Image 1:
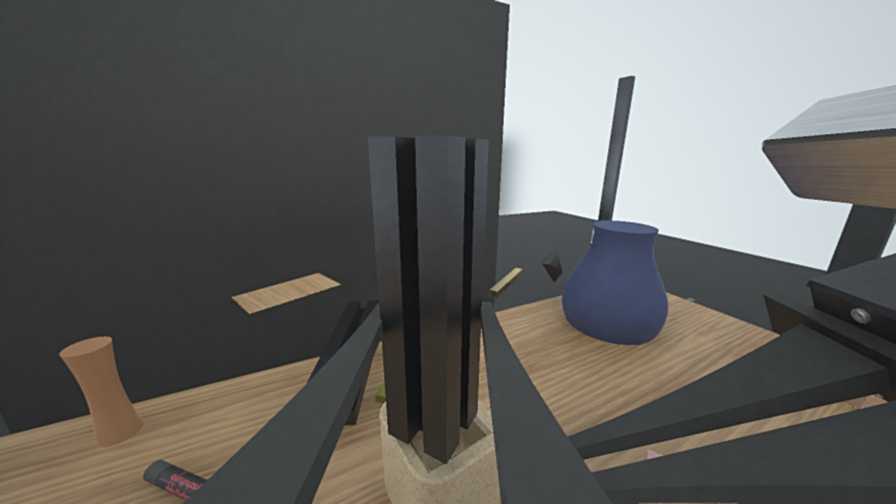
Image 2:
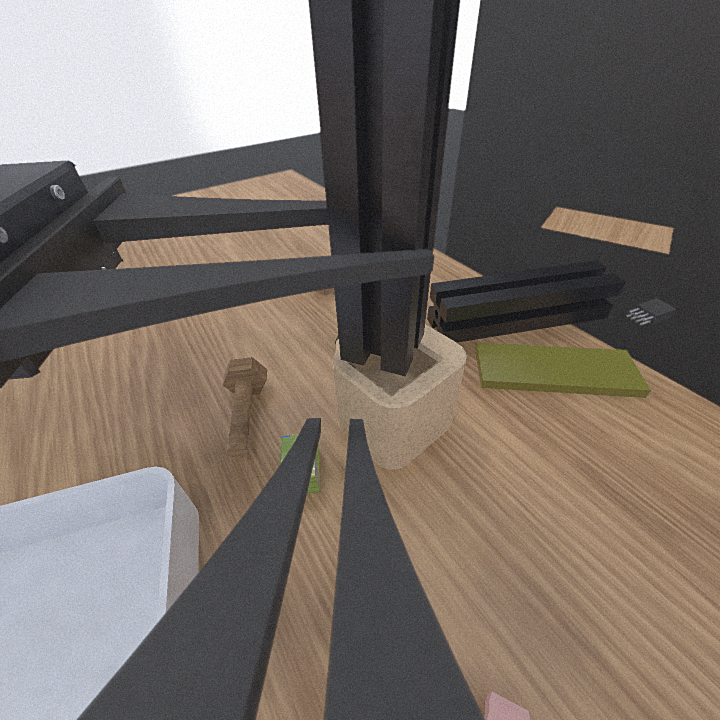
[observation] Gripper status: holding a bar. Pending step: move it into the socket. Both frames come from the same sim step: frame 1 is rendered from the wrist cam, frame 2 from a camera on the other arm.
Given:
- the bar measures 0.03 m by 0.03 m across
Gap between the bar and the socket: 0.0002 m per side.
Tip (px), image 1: (434, 423)
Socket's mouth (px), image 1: (441, 424)
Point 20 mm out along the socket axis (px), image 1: (441, 390)
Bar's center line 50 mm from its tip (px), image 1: (433, 327)
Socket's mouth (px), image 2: (391, 357)
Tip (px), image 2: (383, 346)
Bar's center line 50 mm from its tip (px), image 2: (385, 244)
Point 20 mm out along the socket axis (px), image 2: (392, 322)
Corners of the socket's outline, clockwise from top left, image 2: (345, 356), (391, 328), (438, 358), (391, 392)
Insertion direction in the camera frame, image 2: [0.03, 0.73, 0.68]
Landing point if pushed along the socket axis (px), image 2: (383, 353)
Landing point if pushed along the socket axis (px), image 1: (434, 430)

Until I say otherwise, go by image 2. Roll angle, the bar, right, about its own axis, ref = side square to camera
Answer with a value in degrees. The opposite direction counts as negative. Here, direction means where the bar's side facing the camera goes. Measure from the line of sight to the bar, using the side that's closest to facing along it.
-19

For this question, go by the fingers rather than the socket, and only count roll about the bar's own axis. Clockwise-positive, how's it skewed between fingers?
+28°

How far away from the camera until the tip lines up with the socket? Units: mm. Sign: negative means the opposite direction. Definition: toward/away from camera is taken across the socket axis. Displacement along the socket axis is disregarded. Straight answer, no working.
-2.5

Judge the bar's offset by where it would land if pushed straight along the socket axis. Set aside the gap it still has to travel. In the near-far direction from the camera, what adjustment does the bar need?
Move it nearer the camera.

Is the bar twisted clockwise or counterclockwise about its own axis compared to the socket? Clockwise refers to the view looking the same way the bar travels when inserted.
Counterclockwise

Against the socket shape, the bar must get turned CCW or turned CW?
CW
